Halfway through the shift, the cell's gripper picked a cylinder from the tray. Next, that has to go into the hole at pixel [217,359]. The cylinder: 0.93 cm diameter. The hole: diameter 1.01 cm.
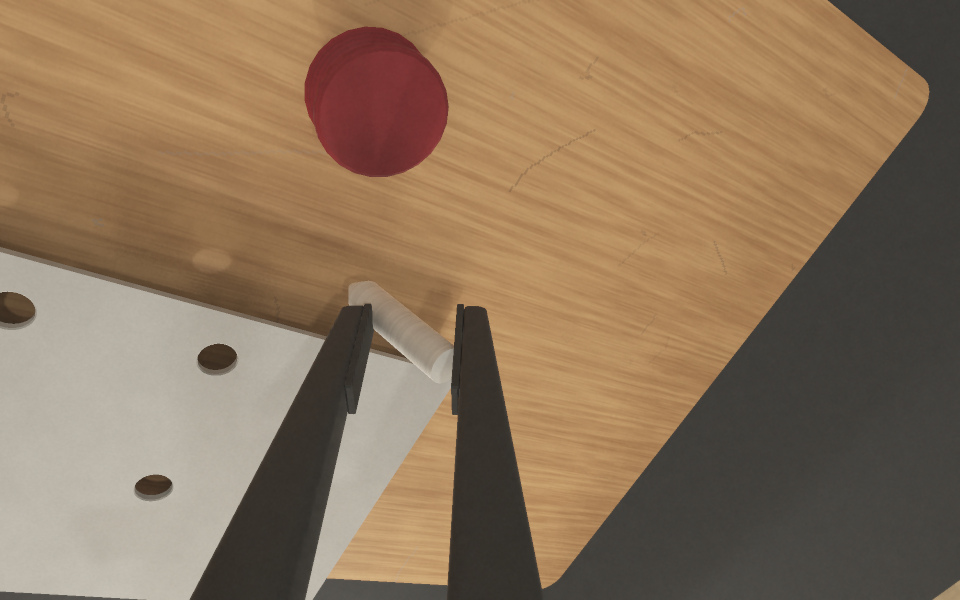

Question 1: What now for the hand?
Tilt the cylinder's back end 20.5 degrees left, pivoting on its tip. Shift the cylinder 37.8 mm left and 15.8 mm away from the camera. Then slide it straight in.
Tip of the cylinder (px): (352, 287)
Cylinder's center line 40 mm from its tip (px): (445, 364)
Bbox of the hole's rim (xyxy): [197, 344, 237, 374]
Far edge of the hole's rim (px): (221, 374)
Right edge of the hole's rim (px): (237, 355)
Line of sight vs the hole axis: 37.5 degrees
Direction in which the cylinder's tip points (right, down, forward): [-0.64, -0.46, 0.61]
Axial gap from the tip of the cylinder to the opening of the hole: 2.8 mm
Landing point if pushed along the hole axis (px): (350, 281)
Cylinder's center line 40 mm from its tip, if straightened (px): (388, 382)
